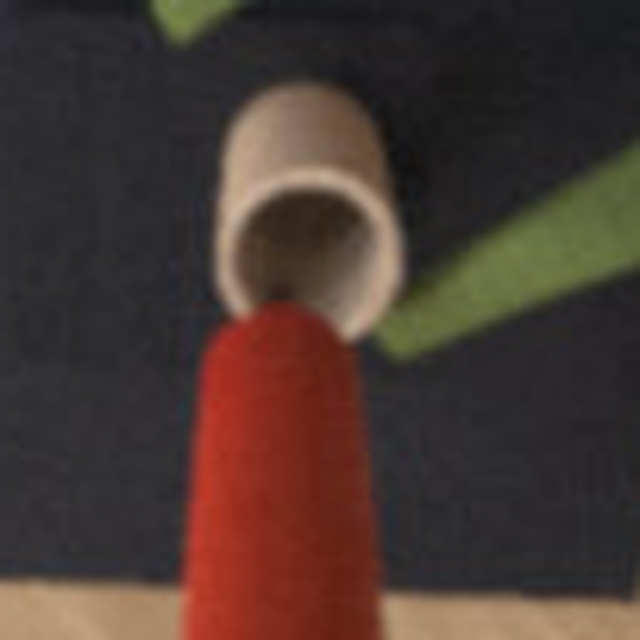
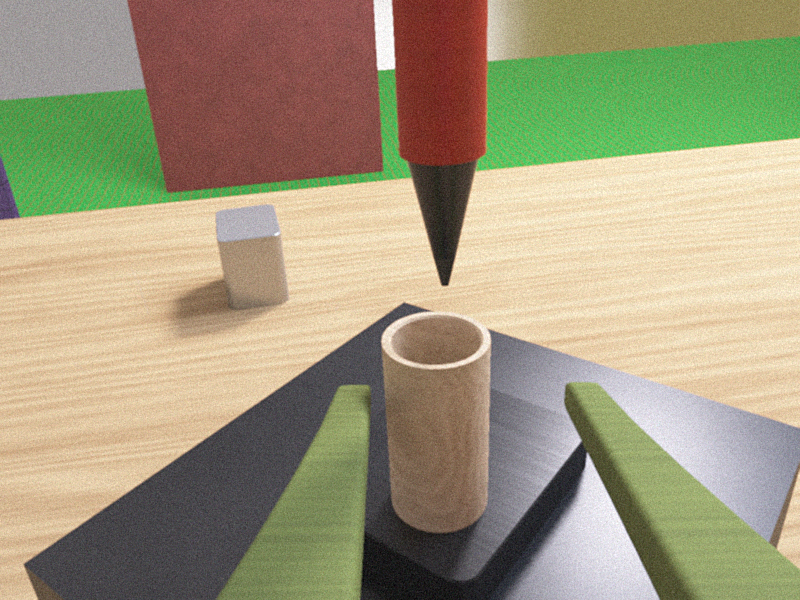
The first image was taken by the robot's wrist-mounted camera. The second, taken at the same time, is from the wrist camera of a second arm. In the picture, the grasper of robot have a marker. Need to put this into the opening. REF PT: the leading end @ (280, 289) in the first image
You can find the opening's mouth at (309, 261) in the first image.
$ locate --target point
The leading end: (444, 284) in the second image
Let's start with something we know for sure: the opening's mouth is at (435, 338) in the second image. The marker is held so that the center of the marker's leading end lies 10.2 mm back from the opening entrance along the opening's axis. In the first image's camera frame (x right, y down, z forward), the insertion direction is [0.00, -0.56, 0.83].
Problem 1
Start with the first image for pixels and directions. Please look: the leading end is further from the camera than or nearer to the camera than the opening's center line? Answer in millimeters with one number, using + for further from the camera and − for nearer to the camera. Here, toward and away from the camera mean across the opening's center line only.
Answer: -0.3

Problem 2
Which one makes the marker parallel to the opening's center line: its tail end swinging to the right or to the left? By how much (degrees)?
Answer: Right, 0.1°

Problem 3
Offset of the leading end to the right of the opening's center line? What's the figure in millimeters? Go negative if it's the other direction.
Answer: -3.4

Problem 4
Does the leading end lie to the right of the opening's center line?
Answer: No
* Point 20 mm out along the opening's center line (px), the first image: (313, 321)
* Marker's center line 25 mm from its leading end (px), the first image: (281, 375)
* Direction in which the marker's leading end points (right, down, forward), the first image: [0.00, -0.57, 0.82]
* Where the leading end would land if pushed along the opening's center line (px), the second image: (445, 330)
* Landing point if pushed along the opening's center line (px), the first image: (280, 260)

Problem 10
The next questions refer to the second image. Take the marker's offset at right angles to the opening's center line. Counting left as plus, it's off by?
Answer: -2.0 mm

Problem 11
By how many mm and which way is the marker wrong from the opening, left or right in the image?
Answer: 2.0 mm right

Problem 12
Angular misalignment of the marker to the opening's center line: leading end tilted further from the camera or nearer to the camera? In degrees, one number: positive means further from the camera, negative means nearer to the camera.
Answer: -0.3
